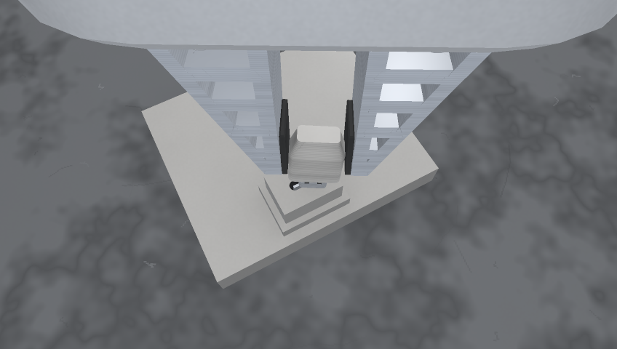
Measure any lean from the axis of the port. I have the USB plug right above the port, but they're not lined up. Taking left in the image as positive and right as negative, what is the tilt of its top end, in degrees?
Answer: -4°
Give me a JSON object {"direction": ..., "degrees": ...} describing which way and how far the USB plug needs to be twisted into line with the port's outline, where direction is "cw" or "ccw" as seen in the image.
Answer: {"direction": "ccw", "degrees": 29}
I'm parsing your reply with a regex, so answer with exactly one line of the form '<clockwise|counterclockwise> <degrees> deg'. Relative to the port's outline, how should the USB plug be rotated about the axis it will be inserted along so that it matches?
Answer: counterclockwise 29 deg
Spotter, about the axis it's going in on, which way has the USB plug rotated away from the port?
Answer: Clockwise
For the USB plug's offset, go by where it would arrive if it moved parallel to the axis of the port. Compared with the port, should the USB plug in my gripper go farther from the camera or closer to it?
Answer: It should go farther from the camera.
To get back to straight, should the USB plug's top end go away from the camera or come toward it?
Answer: Toward
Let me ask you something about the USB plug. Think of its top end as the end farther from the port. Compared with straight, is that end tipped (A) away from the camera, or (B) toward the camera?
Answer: A
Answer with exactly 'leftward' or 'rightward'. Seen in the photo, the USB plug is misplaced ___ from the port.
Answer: rightward
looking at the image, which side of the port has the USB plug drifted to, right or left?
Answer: right
